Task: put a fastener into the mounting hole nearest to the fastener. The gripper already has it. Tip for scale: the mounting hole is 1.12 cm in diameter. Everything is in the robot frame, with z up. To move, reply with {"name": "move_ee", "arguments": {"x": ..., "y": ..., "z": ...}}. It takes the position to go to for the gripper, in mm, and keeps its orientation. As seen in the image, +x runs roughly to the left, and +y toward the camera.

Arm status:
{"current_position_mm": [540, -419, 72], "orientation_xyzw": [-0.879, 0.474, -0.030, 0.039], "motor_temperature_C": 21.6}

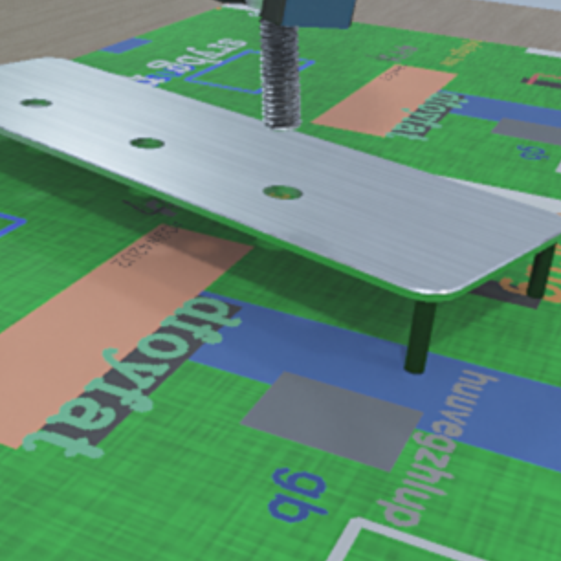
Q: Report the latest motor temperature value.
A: 21.6 C
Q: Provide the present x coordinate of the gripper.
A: 540
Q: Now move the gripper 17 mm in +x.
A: {"name": "move_ee", "arguments": {"x": 557, "y": -419, "z": 72}}
